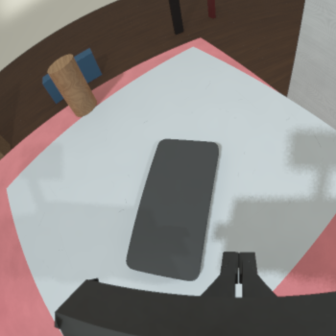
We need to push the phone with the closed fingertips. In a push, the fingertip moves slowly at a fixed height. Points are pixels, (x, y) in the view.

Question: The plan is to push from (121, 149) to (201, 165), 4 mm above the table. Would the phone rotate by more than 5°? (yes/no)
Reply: yes
